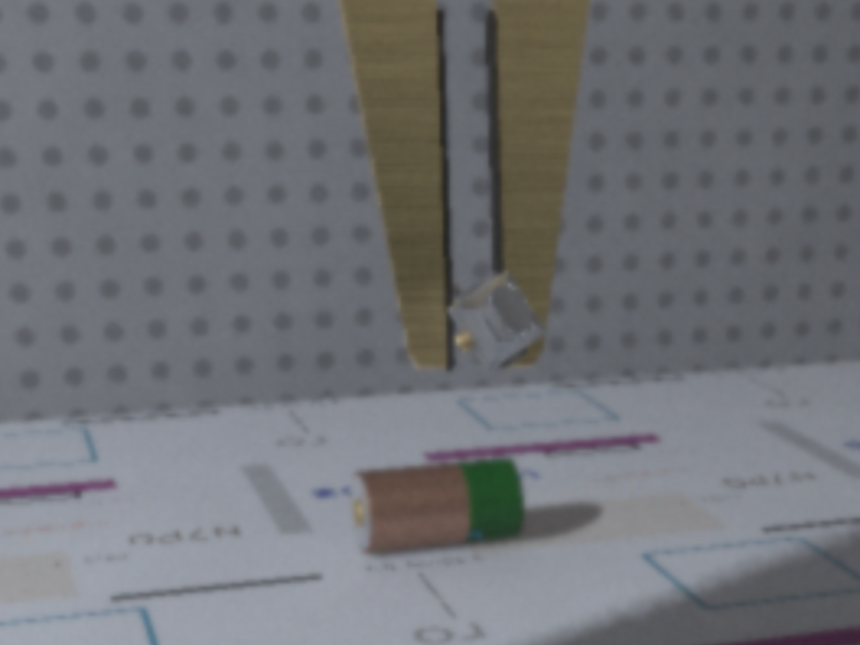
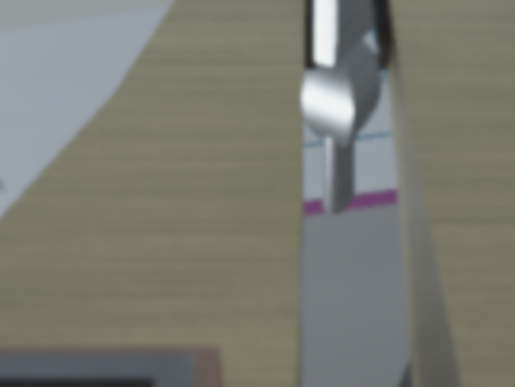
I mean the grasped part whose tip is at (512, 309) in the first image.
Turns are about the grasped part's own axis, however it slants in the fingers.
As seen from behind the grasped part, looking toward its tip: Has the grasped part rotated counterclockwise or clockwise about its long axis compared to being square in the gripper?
clockwise

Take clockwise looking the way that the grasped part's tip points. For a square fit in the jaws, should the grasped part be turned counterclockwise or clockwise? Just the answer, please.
counterclockwise
